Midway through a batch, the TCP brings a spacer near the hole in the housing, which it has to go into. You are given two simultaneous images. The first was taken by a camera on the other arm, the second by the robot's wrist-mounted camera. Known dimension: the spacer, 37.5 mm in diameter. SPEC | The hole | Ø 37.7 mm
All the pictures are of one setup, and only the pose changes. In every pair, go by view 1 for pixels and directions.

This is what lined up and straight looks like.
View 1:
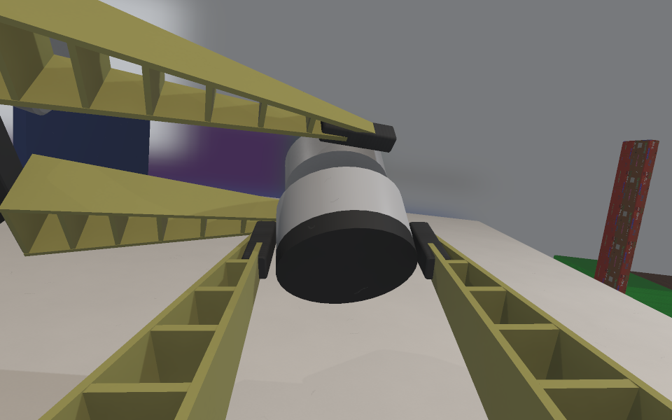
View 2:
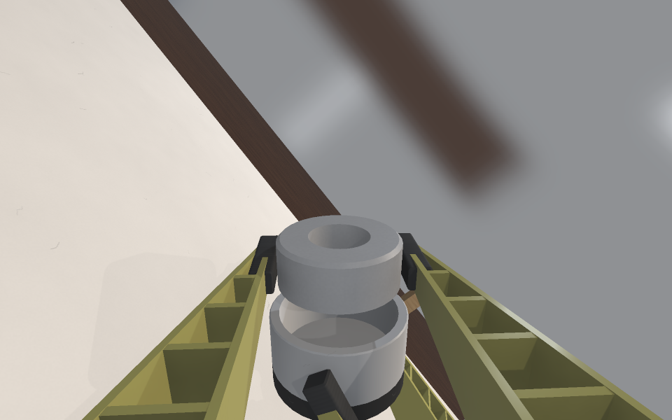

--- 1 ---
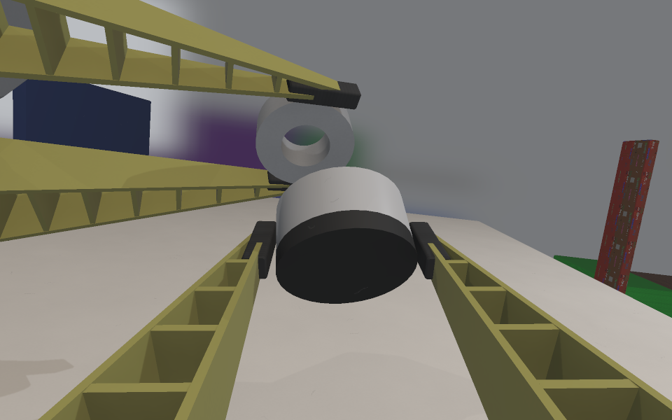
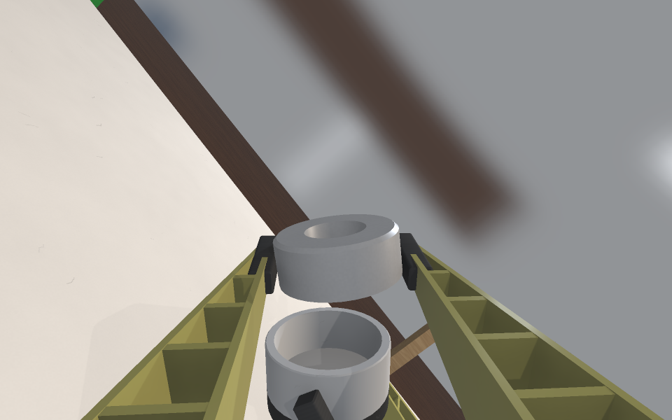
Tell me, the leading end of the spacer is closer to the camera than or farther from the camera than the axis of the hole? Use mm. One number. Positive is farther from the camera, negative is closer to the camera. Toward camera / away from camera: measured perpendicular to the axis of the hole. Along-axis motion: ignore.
-6.9
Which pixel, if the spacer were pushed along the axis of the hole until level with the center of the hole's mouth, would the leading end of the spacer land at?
(309, 201)

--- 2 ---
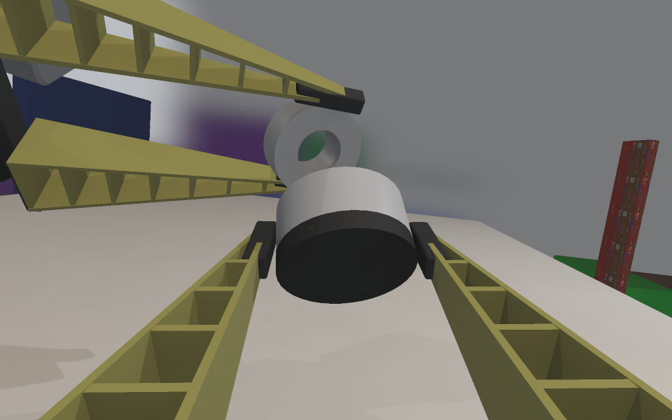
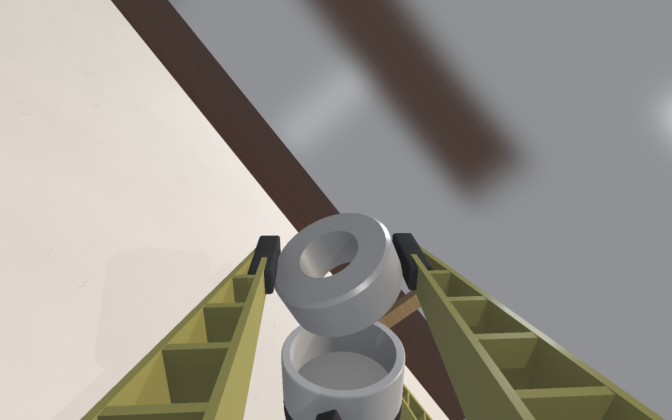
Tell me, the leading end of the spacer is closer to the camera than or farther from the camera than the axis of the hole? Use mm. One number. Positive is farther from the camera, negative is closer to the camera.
-1.8
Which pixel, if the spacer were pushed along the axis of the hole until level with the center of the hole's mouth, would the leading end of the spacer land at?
(325, 209)

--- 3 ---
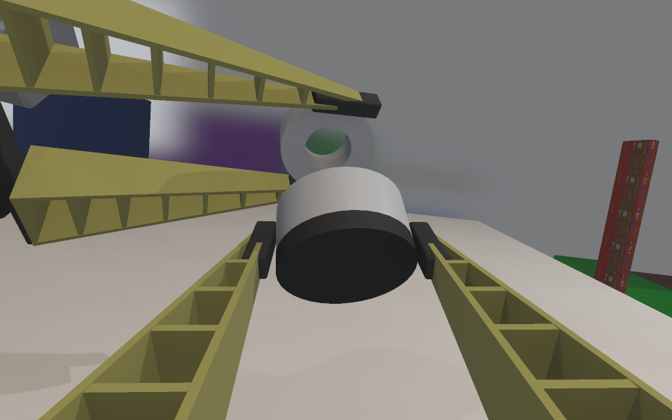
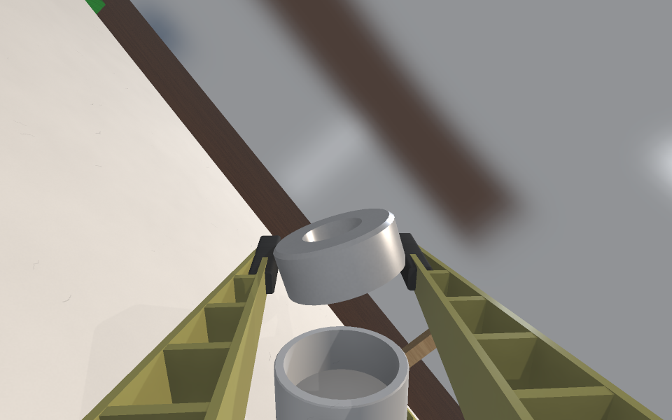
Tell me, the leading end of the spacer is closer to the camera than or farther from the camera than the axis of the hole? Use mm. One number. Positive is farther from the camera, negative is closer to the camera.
-1.9
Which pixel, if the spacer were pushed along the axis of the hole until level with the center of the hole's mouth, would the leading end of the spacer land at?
(335, 208)

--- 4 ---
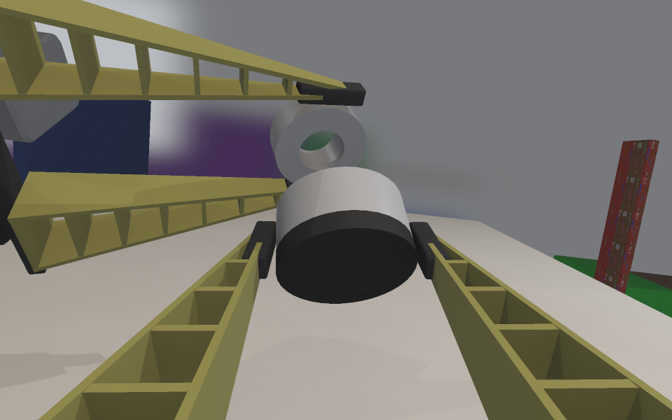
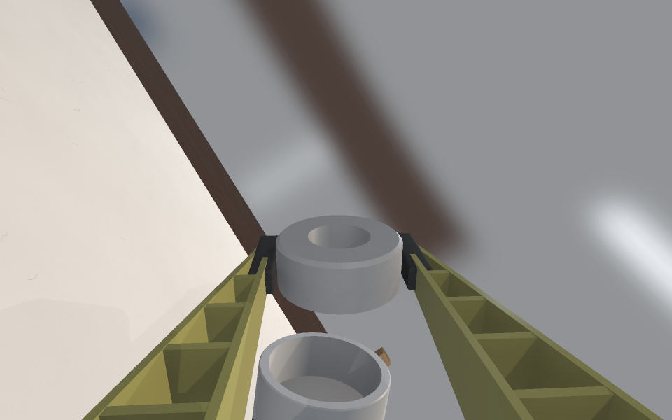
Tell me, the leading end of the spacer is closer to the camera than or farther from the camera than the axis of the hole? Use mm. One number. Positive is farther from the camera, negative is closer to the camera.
-0.7
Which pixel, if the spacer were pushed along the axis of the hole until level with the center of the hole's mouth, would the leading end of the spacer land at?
(328, 211)
